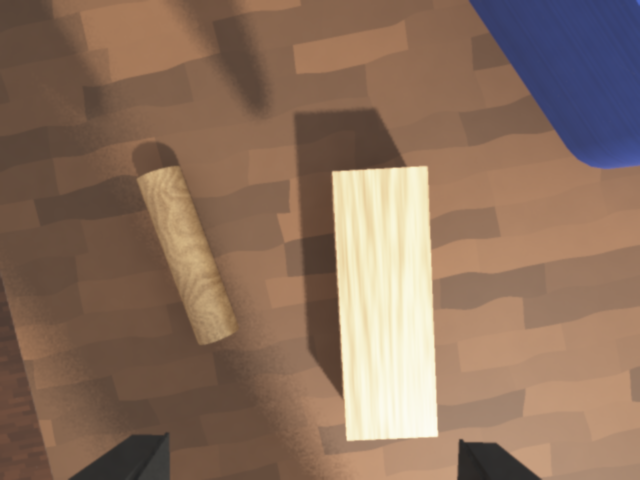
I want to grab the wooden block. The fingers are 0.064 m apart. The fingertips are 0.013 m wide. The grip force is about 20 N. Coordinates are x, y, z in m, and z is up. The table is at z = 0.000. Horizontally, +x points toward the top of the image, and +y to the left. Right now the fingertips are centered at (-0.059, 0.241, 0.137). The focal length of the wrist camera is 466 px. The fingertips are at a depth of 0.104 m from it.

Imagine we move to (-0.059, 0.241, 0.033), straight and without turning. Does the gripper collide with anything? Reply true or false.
true

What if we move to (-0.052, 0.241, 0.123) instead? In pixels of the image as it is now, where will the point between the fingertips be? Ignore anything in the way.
(314, 403)
